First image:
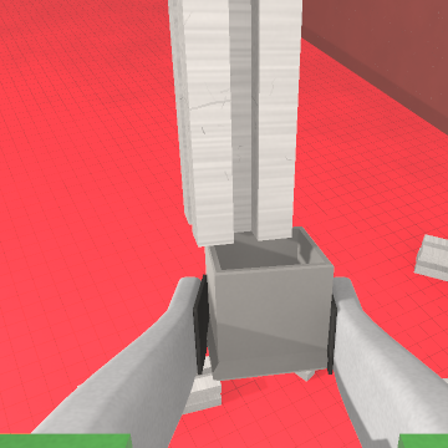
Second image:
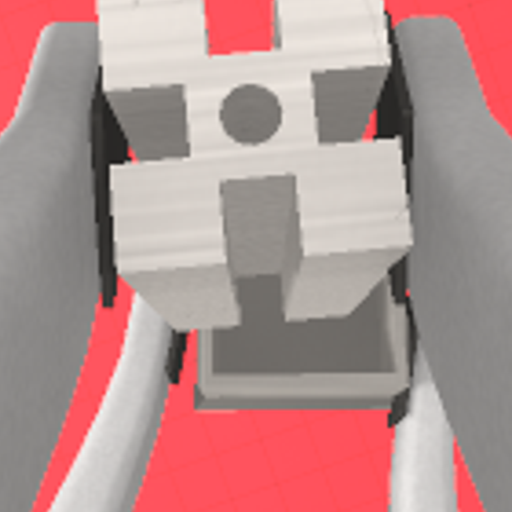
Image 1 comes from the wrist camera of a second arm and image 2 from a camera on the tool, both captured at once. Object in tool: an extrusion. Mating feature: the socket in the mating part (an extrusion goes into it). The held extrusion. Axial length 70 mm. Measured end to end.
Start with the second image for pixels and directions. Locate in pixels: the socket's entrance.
[302, 281]

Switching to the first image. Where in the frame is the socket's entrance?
[263, 246]

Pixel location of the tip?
[235, 224]

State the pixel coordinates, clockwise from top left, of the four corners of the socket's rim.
[210, 233], [298, 228], [324, 262], [221, 270]

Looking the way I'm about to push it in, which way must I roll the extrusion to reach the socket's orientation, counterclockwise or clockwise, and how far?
Clockwise, 5°.

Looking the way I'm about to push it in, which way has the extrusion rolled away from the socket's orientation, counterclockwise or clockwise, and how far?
Counterclockwise, 5°.

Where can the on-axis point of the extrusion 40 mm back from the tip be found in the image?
[231, 15]

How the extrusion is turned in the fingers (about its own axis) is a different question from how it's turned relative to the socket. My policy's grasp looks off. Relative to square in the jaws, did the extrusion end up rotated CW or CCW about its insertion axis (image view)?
CCW

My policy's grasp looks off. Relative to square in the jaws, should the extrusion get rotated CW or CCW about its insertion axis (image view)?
CW

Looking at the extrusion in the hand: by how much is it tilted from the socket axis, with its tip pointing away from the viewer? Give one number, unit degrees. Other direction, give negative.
2

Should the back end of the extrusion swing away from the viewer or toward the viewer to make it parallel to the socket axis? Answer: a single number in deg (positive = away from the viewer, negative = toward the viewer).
2

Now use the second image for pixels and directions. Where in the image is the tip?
[254, 237]

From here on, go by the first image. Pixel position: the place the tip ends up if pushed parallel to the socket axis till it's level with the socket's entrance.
[235, 240]

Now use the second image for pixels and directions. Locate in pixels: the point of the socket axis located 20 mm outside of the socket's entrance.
[308, 256]

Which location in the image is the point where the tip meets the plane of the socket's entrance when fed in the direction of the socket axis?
[254, 242]

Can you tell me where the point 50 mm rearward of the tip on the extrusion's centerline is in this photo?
[252, 165]

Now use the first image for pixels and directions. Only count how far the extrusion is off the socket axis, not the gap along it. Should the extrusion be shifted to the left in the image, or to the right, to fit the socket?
It should be shifted to the right.

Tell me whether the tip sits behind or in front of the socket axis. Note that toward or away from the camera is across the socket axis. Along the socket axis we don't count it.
behind
